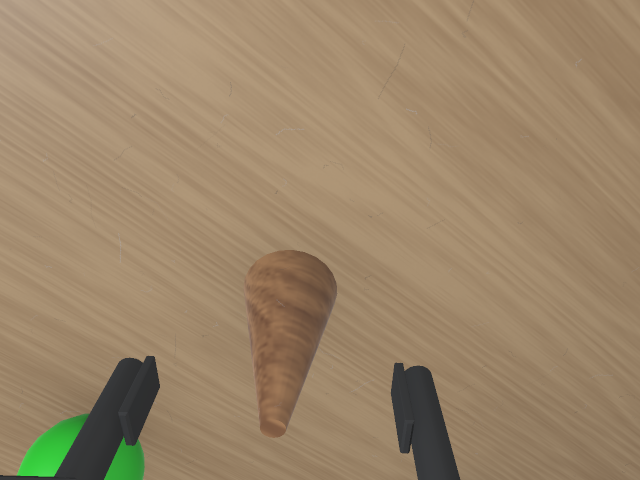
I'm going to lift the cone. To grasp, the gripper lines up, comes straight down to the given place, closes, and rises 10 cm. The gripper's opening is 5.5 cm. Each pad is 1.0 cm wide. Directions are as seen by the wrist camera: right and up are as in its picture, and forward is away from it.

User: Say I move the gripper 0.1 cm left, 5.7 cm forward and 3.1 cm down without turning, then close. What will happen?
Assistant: The fingers miss it, and close on air.

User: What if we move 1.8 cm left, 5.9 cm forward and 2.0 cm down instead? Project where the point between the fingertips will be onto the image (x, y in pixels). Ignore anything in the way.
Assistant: [241, 383]

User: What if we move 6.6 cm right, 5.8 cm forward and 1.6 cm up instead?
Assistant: [475, 282]

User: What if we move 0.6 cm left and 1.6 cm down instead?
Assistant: [248, 440]

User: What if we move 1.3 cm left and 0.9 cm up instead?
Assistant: [217, 337]

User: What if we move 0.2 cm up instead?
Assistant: [275, 367]

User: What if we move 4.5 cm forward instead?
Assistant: [288, 335]

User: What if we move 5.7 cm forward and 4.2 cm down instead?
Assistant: [290, 446]
